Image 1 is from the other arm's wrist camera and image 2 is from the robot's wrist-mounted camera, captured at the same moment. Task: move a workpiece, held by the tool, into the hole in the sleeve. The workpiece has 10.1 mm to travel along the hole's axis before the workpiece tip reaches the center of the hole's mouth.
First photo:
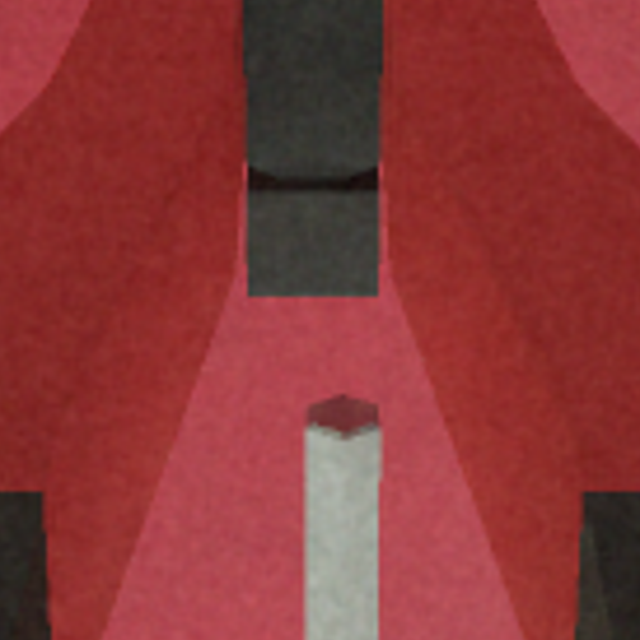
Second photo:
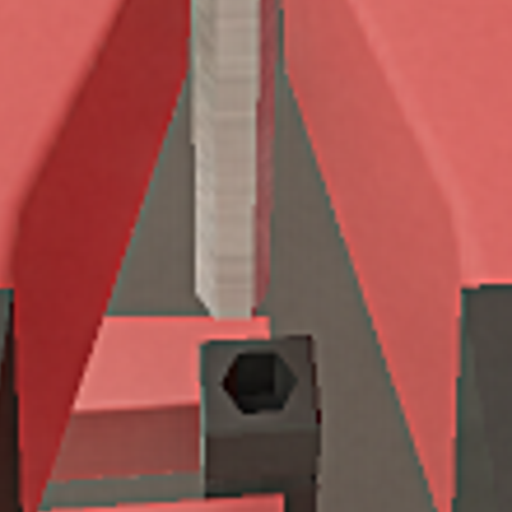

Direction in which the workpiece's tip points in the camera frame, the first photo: [0.00, -0.93, -0.37]
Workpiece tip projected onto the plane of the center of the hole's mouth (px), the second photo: [231, 361]
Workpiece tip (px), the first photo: [342, 413]
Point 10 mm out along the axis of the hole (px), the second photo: [261, 314]
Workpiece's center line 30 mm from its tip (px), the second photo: [234, 53]
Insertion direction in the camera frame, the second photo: [-0.02, 0.71, 0.70]
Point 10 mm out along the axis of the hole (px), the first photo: [312, 396]

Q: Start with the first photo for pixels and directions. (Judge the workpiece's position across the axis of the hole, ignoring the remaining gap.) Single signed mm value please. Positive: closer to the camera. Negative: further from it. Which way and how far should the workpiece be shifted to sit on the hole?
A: -2.1

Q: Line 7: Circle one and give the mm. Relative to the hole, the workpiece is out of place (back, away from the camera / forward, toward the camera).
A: Forward, toward the camera, 2.1 mm

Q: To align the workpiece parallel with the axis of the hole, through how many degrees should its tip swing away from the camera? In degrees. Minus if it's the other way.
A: 0
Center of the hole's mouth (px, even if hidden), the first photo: [312, 265]
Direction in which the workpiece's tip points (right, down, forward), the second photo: [-0.02, 0.71, 0.70]
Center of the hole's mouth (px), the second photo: [259, 382]
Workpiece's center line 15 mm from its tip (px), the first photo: [341, 599]
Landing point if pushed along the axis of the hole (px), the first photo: [343, 281]
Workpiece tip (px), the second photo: [232, 293]

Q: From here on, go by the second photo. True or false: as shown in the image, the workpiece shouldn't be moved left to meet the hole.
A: True

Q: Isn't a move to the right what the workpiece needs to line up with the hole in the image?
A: Yes
